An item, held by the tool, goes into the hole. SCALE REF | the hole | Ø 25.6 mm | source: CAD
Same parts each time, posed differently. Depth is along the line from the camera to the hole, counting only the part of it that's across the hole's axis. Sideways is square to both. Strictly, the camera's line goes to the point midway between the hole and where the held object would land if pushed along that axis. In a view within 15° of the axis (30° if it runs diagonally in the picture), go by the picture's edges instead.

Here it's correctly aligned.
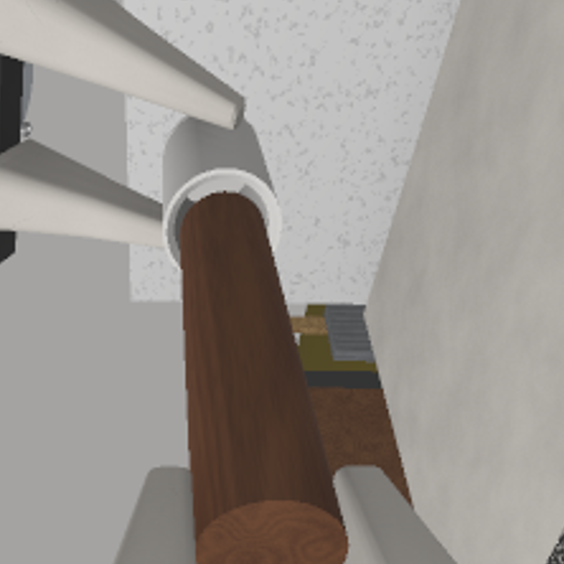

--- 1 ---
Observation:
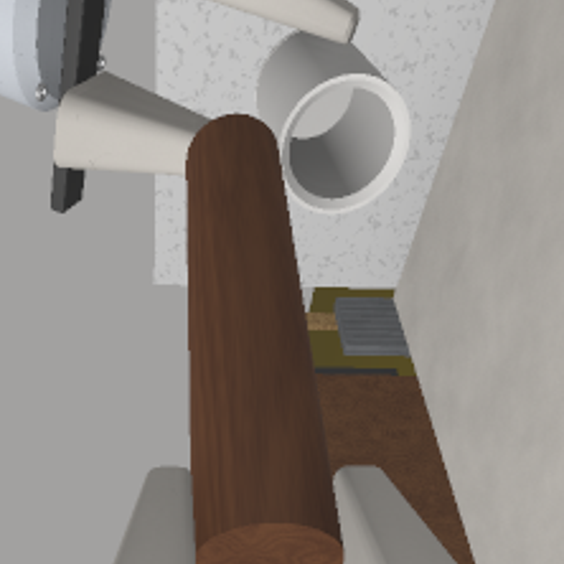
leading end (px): [232, 161]
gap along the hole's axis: 4 mm

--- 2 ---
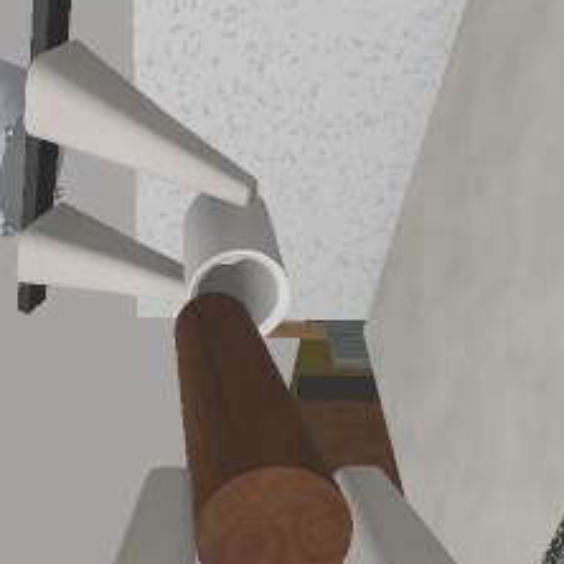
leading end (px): [213, 331]
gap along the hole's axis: 19 mm

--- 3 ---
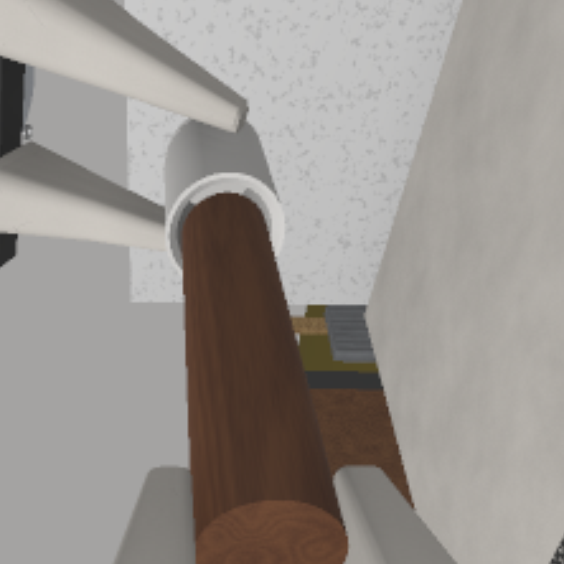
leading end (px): [224, 236]
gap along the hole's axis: 1 mm

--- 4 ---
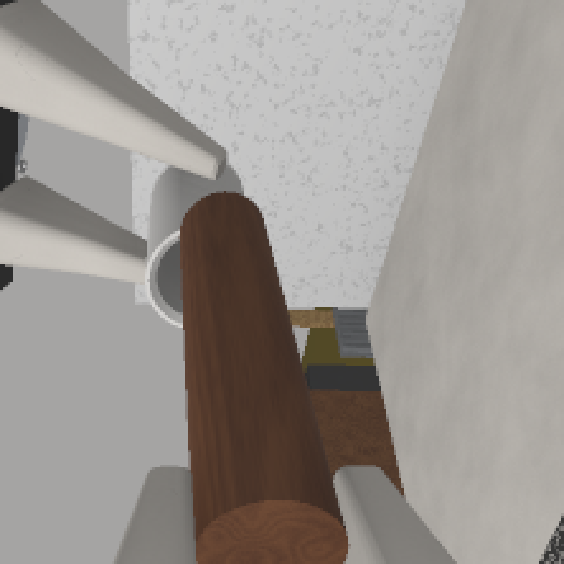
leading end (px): [222, 235]
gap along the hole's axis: 3 mm

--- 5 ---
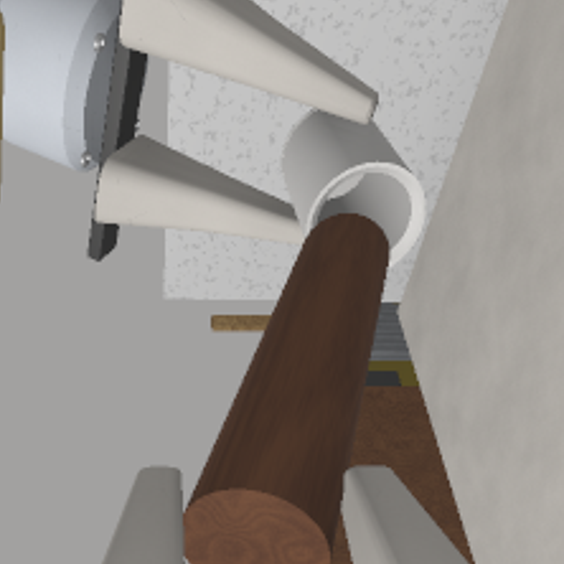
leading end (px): [344, 257]
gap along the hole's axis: 14 mm

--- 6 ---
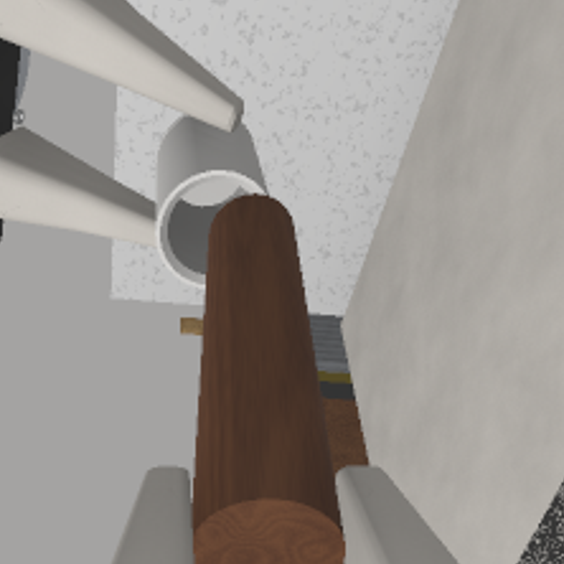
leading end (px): [251, 237]
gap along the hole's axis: 1 mm

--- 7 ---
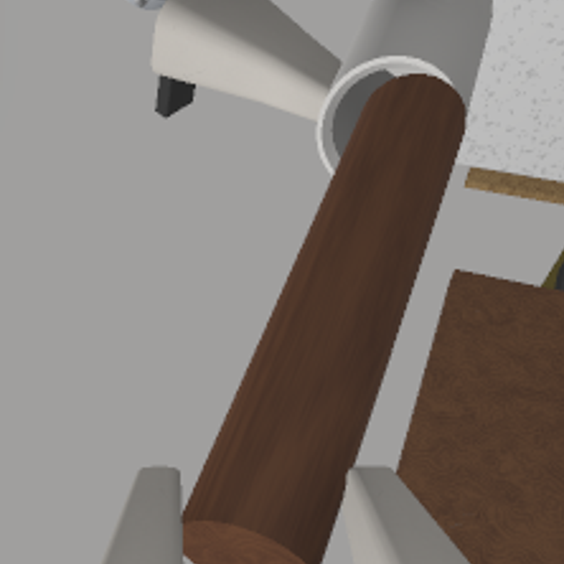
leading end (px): [411, 126]
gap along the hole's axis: 2 mm
